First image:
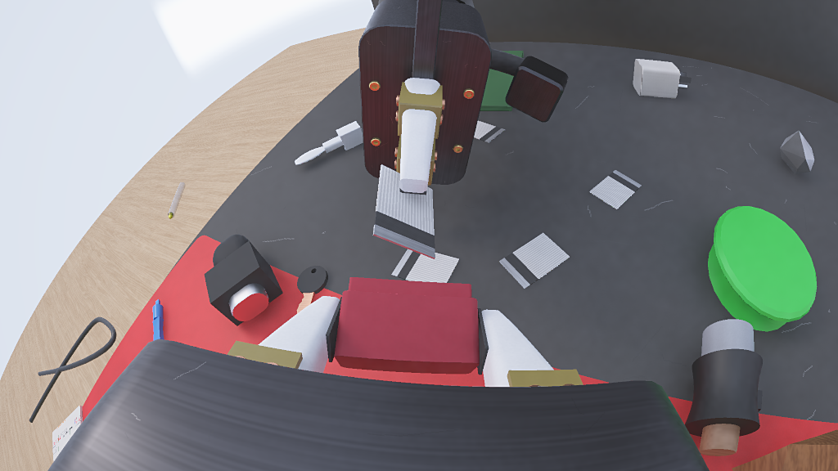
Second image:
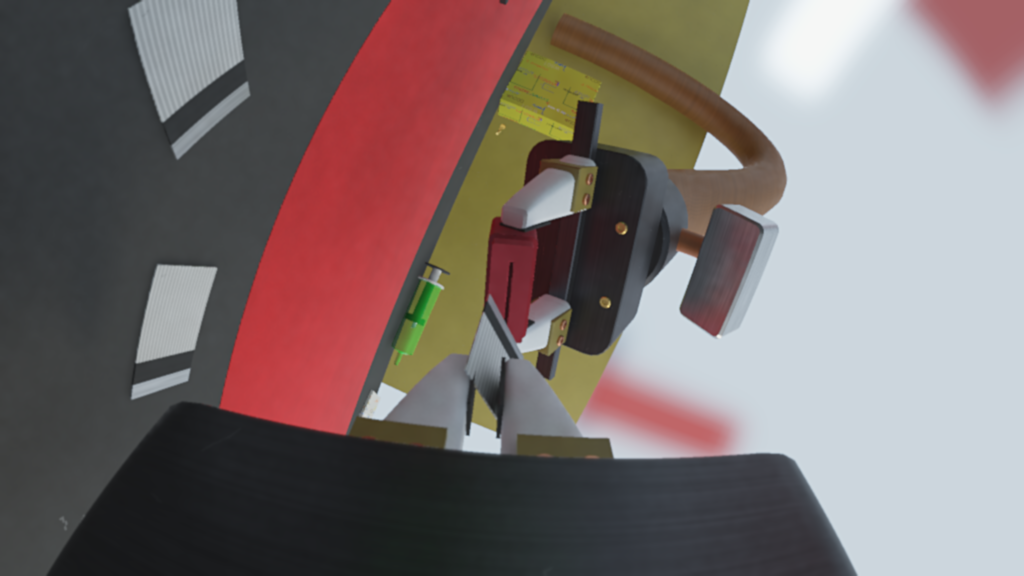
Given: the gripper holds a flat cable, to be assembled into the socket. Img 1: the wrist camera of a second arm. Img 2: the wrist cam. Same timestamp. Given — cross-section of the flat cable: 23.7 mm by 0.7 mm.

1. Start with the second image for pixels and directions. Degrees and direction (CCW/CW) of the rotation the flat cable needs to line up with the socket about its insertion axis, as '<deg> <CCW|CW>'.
30 CW
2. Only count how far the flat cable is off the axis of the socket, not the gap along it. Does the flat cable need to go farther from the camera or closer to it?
Closer to the camera, by 2.2 mm.
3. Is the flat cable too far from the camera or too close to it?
Too far from the camera, by 2.2 mm.
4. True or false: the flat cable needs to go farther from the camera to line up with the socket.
False
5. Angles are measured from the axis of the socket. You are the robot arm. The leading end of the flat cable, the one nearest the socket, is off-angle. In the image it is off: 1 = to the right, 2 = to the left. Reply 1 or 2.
1
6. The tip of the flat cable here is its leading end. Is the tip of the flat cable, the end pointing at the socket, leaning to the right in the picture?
Yes
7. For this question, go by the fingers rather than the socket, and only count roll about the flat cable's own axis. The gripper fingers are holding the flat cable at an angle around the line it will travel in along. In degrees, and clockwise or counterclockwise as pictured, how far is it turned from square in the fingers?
30 degrees, counterclockwise
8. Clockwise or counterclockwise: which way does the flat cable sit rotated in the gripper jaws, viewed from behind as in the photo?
Counterclockwise
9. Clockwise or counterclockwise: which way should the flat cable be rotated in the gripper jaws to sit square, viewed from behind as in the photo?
Clockwise
